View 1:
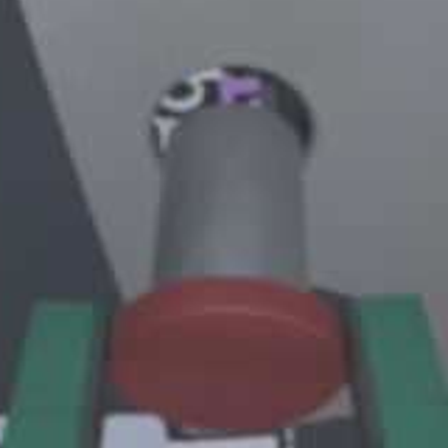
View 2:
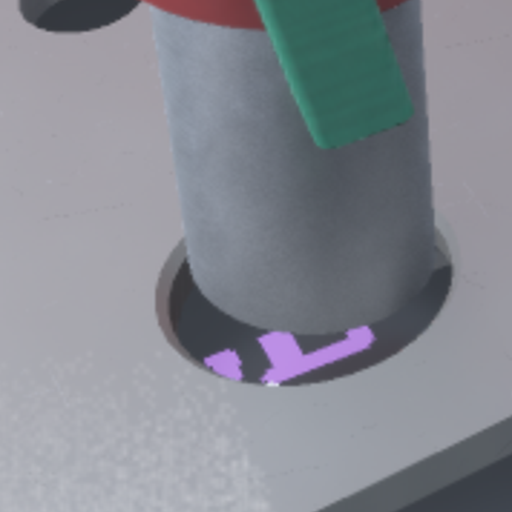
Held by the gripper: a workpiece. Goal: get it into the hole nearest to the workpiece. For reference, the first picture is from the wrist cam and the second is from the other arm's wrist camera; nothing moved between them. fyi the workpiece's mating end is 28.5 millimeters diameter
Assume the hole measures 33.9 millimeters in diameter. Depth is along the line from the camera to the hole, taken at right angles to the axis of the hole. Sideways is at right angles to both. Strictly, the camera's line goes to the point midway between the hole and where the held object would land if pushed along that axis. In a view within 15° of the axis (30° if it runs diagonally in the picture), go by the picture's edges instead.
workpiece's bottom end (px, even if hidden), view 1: (232, 148)
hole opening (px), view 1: (232, 138)
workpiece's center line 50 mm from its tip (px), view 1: (228, 349)
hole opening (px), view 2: (308, 277)
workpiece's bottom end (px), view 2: (314, 261)
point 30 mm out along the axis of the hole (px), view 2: (245, 81)
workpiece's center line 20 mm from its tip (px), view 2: (300, 129)
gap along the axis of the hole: 2.1 mm
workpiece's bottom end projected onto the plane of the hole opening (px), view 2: (318, 274)
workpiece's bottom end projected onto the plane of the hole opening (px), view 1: (232, 143)

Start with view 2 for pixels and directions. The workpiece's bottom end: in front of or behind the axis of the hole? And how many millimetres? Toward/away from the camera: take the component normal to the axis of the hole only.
behind, 0.1 mm

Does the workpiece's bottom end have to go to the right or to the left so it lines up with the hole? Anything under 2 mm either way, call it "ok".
ok

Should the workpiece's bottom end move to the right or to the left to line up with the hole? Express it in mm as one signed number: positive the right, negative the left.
-1.2

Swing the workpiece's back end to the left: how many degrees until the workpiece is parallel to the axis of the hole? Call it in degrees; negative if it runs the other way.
+9

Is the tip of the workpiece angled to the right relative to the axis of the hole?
no

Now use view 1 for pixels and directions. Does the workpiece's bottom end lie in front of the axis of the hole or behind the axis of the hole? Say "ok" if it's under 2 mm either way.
ok

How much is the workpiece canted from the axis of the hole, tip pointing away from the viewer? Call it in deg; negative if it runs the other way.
-8

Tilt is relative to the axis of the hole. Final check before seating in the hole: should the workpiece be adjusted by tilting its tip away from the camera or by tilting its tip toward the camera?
It should be adjusted by tilting its tip 8° away from the camera.
